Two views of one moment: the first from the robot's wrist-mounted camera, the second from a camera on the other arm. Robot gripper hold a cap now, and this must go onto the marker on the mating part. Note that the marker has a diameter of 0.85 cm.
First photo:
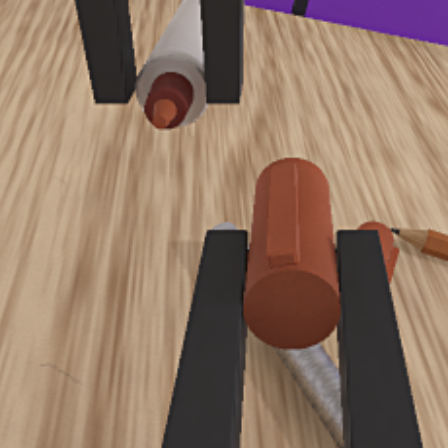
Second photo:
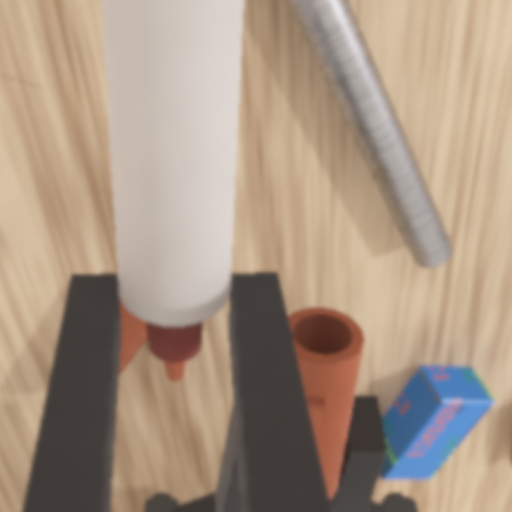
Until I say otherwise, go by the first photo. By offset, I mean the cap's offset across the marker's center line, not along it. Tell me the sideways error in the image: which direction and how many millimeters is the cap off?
Right, 25.4 mm
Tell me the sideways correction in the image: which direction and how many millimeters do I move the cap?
Left, 25.4 mm
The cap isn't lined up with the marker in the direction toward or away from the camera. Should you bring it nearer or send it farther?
Nearer
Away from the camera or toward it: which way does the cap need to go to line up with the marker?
toward
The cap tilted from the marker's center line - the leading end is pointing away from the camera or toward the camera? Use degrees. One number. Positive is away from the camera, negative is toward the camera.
0.0
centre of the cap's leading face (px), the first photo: (292, 190)
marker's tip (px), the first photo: (159, 122)
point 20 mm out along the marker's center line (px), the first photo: (138, 169)
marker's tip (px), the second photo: (175, 375)
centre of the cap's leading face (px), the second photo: (322, 333)
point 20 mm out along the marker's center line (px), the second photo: (175, 461)
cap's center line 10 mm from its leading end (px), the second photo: (315, 377)
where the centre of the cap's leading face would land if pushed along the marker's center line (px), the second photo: (324, 319)
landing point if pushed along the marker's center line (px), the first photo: (292, 183)
